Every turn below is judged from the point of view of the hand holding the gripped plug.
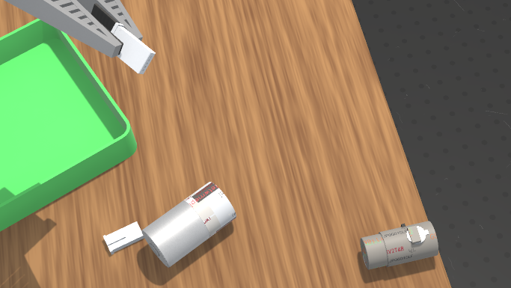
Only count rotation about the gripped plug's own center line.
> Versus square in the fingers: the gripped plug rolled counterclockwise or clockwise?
Counterclockwise
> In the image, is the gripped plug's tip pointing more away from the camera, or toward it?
Toward
